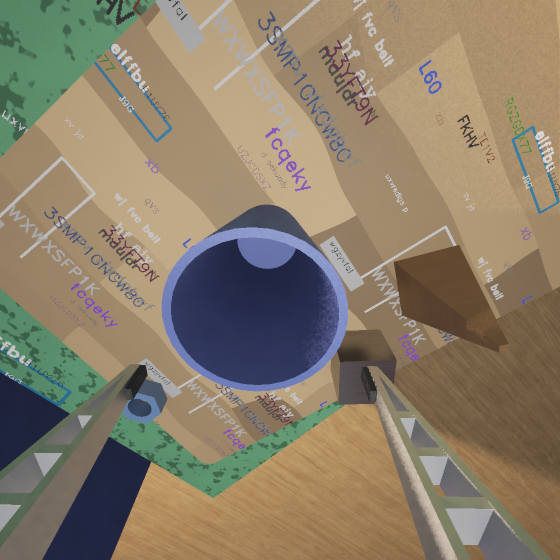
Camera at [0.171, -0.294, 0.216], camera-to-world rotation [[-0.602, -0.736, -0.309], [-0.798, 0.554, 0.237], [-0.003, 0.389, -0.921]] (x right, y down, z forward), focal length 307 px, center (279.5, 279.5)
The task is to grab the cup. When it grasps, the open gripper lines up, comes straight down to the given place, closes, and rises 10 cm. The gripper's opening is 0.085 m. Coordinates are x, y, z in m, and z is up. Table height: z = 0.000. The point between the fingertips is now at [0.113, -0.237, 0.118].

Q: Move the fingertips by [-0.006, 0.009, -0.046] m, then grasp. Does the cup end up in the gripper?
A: No

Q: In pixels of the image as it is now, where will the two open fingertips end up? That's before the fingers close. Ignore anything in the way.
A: [177, 328] and [332, 330]

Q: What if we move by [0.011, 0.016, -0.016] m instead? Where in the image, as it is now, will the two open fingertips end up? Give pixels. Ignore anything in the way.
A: [119, 348] and [308, 349]

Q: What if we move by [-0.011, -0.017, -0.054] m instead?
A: [221, 303] and [373, 305]

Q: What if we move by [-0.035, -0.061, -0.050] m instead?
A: [312, 295] and [471, 296]
